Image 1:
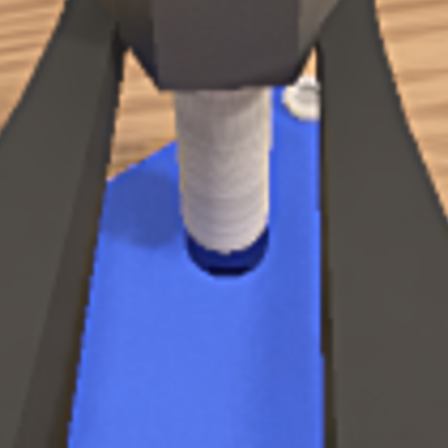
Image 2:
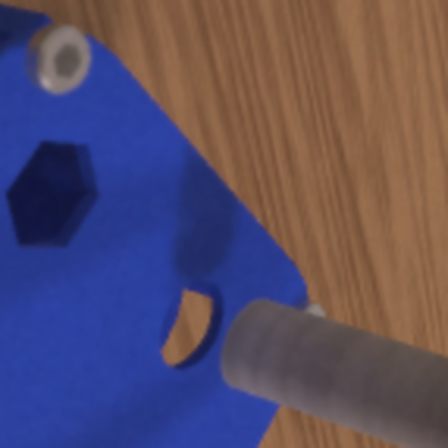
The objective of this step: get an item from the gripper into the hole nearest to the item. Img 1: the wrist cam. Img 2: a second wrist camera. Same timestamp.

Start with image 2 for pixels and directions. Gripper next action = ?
It's lined up and straight, so guide it straight in.
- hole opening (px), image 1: (226, 237)
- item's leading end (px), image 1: (224, 209)
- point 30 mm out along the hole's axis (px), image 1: (222, 131)
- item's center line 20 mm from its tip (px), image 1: (223, 137)
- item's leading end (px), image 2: (251, 343)
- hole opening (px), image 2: (192, 324)
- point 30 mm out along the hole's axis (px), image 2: (405, 393)
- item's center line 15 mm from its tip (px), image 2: (358, 379)
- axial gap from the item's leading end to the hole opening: 8.8 mm
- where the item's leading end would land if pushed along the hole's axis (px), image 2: (192, 324)
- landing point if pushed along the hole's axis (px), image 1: (225, 237)
